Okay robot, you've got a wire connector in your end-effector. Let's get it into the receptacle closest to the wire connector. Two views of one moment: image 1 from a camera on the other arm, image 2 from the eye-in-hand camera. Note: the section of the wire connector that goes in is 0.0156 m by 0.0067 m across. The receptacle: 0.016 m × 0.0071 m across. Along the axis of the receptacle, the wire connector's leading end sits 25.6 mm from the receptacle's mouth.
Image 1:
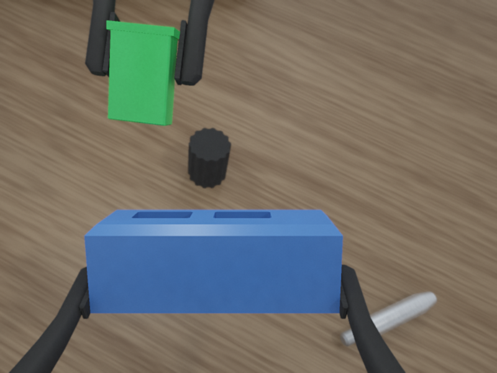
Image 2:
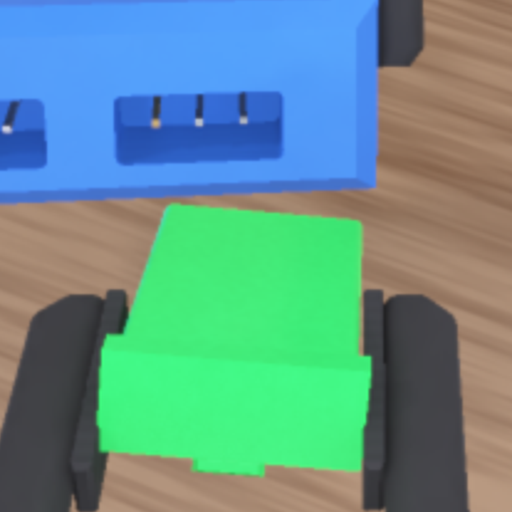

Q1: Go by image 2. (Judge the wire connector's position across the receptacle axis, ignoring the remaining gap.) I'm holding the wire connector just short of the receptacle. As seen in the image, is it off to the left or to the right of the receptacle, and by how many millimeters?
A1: To the right, 5.0 mm

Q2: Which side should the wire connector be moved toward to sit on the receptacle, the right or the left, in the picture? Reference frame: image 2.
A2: left
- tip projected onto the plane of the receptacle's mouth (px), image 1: (145, 214)
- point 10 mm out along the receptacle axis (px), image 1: (161, 179)
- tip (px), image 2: (261, 249)

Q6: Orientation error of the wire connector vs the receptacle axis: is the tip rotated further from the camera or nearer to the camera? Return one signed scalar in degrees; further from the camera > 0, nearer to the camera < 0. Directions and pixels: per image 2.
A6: +2
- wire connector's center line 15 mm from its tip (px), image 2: (245, 341)
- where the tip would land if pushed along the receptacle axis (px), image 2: (252, 126)
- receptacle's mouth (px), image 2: (199, 128)
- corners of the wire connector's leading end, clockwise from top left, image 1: (106, 119), (117, 118), (172, 124), (165, 126)

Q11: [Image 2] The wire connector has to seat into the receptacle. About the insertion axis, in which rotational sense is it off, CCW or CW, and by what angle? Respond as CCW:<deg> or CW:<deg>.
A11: CW:5

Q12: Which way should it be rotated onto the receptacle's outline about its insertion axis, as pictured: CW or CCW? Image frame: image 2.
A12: CCW
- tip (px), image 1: (140, 122)
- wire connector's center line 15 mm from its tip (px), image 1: (143, 63)
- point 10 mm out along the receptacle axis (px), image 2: (199, 171)

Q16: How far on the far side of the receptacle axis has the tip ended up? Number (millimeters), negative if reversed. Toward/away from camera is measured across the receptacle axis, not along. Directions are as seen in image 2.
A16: 0.0

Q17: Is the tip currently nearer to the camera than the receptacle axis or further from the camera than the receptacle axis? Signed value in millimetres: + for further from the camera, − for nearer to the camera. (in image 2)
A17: 0.0
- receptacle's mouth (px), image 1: (163, 214)

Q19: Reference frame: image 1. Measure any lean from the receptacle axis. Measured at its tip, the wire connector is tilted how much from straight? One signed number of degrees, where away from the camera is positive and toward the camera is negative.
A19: +3°

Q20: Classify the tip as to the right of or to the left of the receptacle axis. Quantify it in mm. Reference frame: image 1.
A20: 4.8 mm left

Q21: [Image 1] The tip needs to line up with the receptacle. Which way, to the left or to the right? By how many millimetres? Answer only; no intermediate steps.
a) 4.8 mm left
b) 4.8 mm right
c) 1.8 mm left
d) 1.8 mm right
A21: b
